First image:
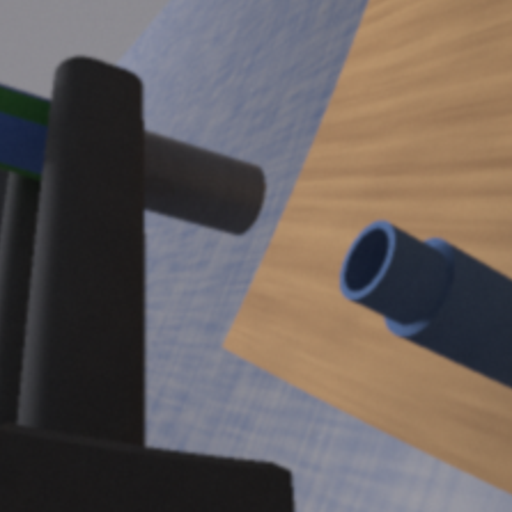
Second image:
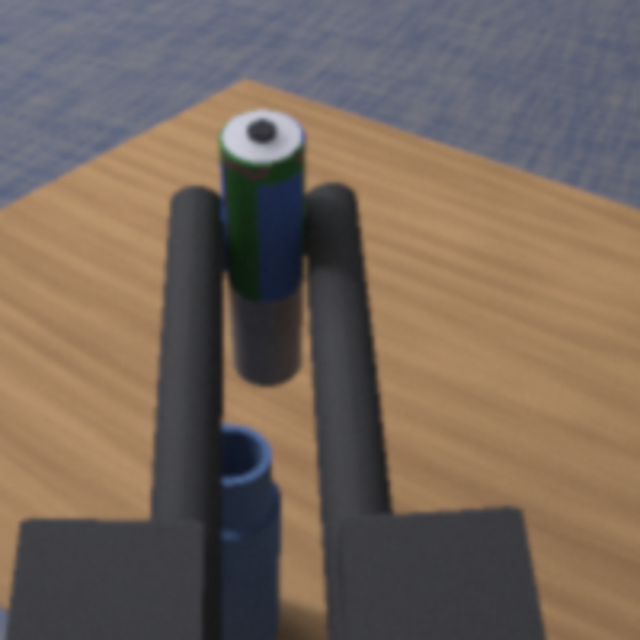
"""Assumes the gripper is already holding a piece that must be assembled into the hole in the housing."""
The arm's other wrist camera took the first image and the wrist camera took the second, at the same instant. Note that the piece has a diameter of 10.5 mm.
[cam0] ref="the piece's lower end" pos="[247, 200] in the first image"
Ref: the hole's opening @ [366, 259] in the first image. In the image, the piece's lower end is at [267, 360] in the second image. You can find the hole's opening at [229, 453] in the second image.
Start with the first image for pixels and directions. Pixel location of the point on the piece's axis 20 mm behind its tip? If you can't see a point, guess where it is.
[119, 162]

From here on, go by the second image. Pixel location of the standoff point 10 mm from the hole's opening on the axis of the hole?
[228, 411]

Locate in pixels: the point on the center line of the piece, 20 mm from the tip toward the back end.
[265, 271]

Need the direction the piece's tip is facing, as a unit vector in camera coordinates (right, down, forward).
[0.00, 0.77, 0.64]

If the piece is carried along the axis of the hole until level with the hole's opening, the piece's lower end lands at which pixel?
[266, 484]

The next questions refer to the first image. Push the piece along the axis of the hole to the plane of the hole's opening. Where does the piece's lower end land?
[392, 275]

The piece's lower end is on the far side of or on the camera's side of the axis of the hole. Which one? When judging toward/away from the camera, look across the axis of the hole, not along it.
camera's side

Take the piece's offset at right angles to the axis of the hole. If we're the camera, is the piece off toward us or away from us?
toward us

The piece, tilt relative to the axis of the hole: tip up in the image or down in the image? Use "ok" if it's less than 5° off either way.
up

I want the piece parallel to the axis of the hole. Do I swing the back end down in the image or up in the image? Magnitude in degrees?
10° up

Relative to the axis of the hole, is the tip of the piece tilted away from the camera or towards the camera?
away

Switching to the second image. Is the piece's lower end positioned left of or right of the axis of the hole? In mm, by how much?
6.2 mm right

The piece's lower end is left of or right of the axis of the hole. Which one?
right
